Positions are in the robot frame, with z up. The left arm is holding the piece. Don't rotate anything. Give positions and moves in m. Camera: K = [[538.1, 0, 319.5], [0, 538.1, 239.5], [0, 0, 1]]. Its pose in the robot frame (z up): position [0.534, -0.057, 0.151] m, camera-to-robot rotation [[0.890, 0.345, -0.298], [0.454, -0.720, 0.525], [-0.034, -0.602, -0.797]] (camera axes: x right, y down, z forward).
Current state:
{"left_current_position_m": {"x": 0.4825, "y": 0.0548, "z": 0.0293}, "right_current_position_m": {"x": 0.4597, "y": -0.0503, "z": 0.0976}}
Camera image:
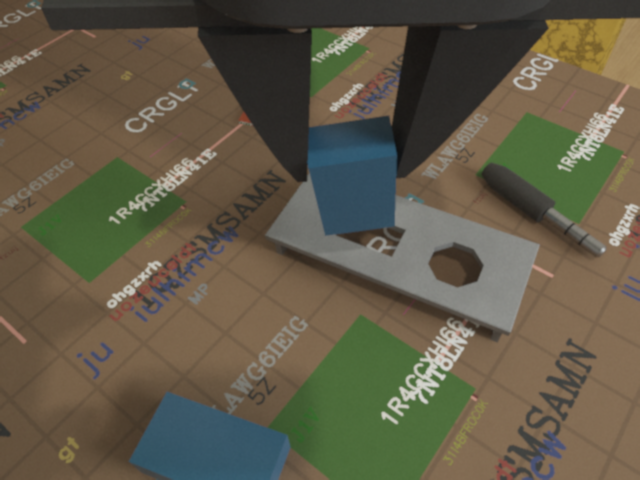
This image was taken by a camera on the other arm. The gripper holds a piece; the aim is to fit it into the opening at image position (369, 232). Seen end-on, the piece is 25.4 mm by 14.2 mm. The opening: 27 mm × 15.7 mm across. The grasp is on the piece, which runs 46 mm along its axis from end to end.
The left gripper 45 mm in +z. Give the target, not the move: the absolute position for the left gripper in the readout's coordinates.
{"x": 0.4825, "y": 0.0548, "z": 0.0743}
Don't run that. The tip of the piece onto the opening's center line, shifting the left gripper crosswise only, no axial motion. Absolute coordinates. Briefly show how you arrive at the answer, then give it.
Now at {"x": 0.4825, "y": 0.0548, "z": 0.0293}
Move by {"x": -0.0005, "y": 0.0149, "z": 0.0000}
x: 0.4825 - 0.0005 = 0.4820
y: 0.0548 + 0.0149 = 0.0697
z: 0.0293 + 0.0000 = 0.0293
Final answer: {"x": 0.4820, "y": 0.0697, "z": 0.0293}
